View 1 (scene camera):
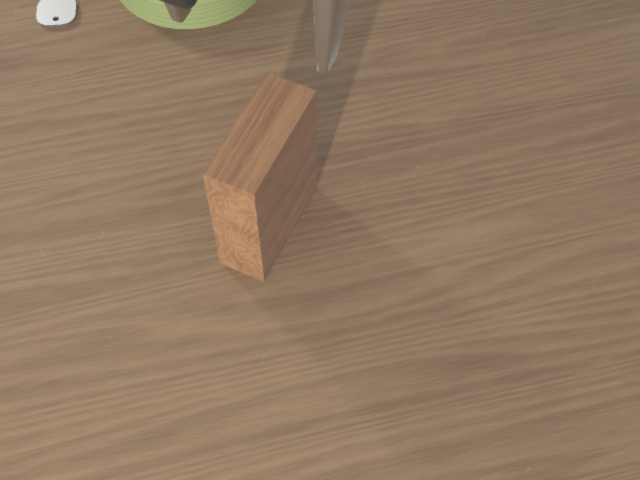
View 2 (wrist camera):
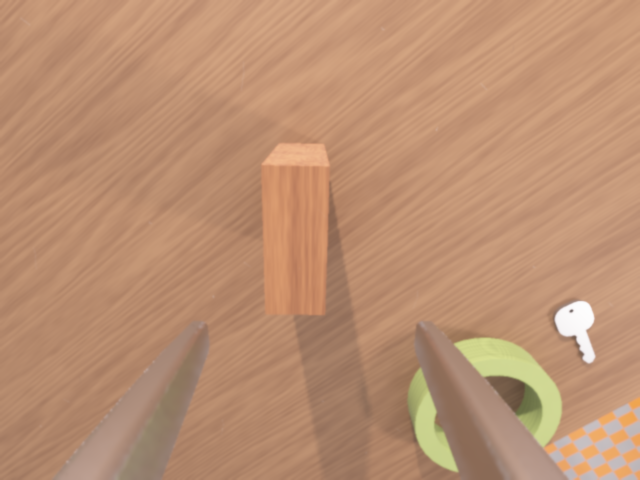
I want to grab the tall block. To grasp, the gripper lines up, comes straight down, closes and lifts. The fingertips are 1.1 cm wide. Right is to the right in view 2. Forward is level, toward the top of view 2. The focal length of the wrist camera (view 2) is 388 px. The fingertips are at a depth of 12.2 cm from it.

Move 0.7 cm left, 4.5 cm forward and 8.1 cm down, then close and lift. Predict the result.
It's held firmly, and lifts cleanly.
